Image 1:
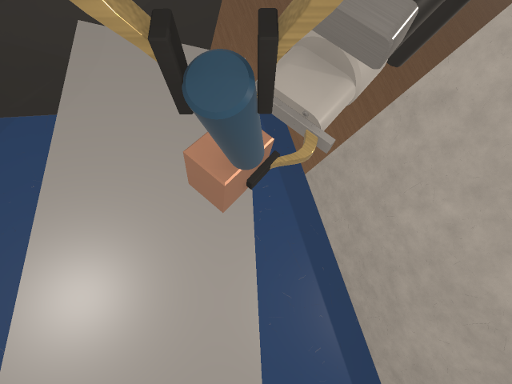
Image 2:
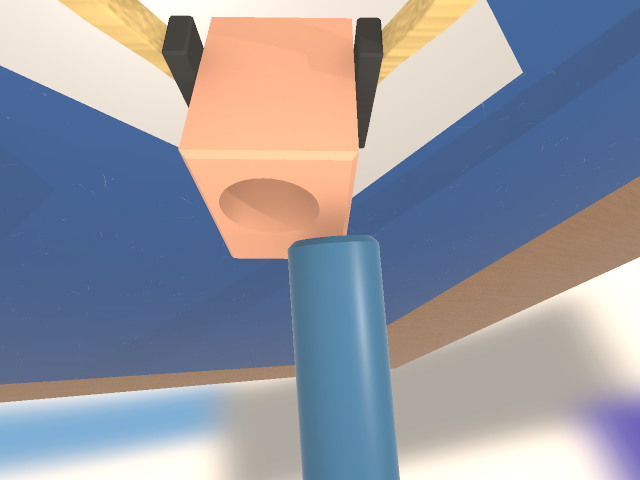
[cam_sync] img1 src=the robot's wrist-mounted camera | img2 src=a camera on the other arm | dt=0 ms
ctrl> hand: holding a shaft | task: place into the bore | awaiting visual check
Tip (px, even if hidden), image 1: (246, 152)
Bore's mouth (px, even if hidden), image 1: (233, 137)
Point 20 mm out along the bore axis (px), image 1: (235, 116)
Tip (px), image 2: (332, 239)
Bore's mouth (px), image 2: (269, 208)
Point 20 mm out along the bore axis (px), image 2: (262, 289)
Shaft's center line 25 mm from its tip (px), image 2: (340, 344)
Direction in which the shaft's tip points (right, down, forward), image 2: [-0.07, -0.99, 0.09]
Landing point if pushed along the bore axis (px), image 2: (332, 222)
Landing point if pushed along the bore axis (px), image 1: (245, 156)

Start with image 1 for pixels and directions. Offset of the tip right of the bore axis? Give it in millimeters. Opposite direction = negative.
8.8

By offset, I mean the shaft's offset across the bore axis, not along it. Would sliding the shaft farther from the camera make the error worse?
No

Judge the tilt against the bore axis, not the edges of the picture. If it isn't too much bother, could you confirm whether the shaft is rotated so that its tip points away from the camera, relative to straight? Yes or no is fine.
Yes
